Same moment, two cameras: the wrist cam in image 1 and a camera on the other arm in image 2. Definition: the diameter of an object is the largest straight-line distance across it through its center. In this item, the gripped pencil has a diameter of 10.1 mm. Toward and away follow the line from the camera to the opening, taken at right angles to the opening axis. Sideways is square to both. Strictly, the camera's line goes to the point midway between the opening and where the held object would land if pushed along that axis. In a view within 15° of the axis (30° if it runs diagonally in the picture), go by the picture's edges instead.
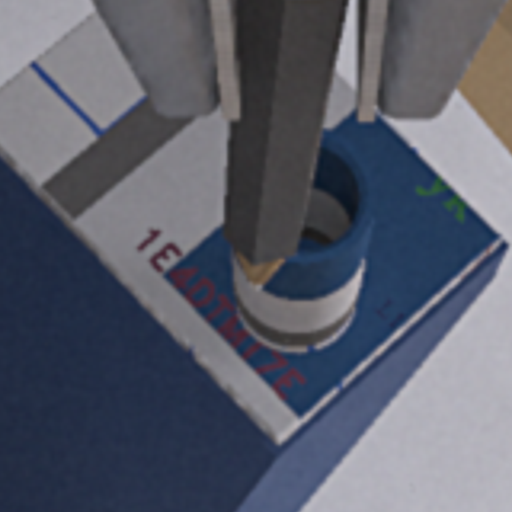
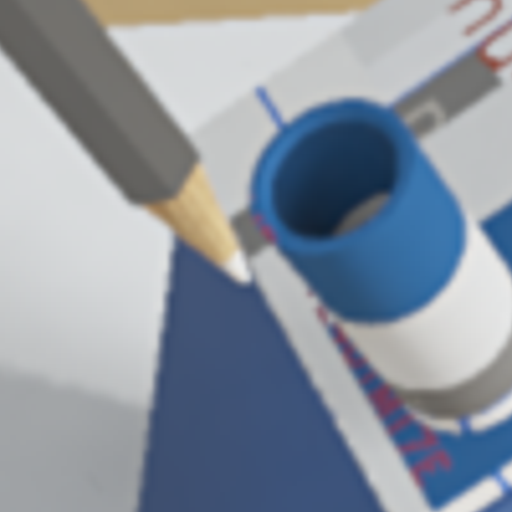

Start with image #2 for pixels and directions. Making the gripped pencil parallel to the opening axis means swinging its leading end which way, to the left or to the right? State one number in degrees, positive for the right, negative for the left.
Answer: +2

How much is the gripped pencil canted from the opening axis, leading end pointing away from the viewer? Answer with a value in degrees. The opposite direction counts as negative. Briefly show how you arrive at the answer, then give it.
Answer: Leading end at (245, 278)
50 mm back along its center line: (40, 22)
If it were straight, that would be at (20, 23)
The difference has a component of 11.1 px toward the viewer
At about 7.18 px/mm, that's 11.1 / 7.18 = 1.5 mm
Its rear end leans asin(1.5 / 50) = 2° that way, so its leading end points away from the viewer
Final answer: +2

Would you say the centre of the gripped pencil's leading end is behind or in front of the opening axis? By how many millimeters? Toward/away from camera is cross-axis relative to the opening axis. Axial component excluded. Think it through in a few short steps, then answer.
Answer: Image #2: leading end at (245, 278), opening at (330, 174)
Image #1: leading end at (255, 288), opening at (303, 193)
Let g be the gap along the axis, d the offset away from image #2's camera, and s the offset to the right in image #2
s ≈ -14.5 mm
In image #2 it looks -3.4 mm out along the axis: 0.65 g + 0.76 d + 0.03 s = -3.4
In image #1 it looks -5.4 mm across the axis (right is positive): -0.81 d + 0.59 s = -5.4
Solving: g = 0.0 mm, d = -3.9 mm
Final answer: 3.9 mm in front
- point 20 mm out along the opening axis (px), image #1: (307, 133)
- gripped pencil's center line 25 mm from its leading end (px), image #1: (264, 222)
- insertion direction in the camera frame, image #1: [-0.08, 0.22, 0.97]
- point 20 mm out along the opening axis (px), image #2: (254, 75)
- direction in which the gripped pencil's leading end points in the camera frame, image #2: [0.47, 0.50, 0.72]
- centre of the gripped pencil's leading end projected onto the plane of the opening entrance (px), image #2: (245, 279)
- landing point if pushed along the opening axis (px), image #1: (255, 288)
